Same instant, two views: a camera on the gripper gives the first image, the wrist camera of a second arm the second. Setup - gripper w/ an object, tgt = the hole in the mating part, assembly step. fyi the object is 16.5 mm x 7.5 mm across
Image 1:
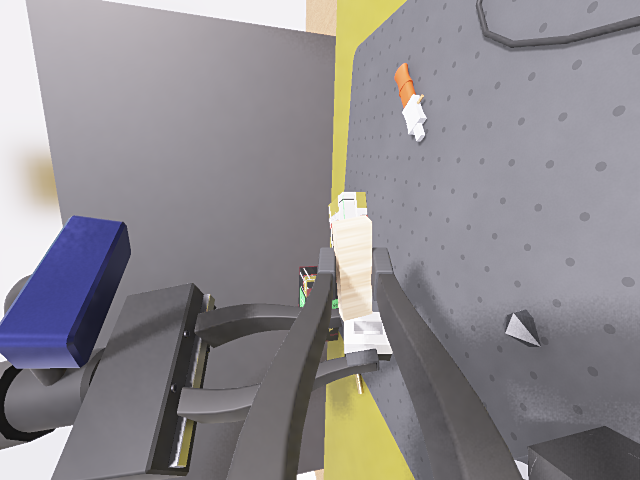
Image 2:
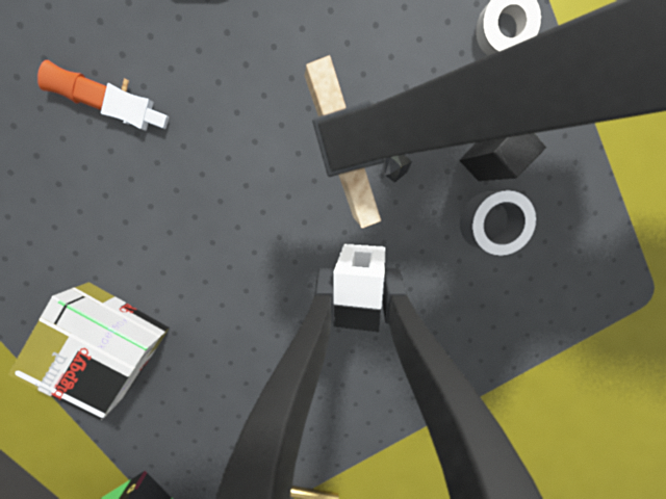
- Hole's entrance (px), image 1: (368, 327)
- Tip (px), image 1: (355, 313)
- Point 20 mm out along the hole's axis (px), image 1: (370, 311)
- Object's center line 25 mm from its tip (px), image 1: (353, 276)
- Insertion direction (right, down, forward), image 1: [0.08, 0.66, 0.75]
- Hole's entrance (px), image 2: (361, 258)
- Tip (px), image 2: (366, 218)
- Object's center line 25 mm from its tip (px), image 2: (345, 157)
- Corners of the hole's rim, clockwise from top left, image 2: (354, 249), (371, 251), (369, 267), (350, 266)
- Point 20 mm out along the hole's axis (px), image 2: (363, 216)
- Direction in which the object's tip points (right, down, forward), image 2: [0.34, 0.87, 0.37]
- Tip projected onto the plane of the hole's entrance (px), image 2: (363, 266)
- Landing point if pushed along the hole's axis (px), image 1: (354, 329)
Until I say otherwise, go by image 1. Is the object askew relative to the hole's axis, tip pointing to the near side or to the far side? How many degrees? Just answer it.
Near side, 19.4°
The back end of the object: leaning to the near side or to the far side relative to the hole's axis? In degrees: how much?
Far side, 19.4°
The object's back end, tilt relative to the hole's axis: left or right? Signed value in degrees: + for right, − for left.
-4.4
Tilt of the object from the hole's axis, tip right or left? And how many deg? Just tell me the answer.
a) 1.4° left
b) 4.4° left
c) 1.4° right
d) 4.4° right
d
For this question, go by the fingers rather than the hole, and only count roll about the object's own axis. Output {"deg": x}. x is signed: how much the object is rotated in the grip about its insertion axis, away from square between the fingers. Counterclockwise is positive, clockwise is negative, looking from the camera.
{"deg": 17.6}
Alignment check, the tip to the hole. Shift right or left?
Right
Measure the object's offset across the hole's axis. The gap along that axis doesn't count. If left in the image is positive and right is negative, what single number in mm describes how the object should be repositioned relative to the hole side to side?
-8 mm
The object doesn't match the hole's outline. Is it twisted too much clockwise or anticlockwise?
anticlockwise
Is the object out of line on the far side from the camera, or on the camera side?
On the camera side, 3 mm.
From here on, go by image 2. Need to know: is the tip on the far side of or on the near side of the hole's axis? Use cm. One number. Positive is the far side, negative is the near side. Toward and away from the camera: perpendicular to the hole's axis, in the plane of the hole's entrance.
-0.8
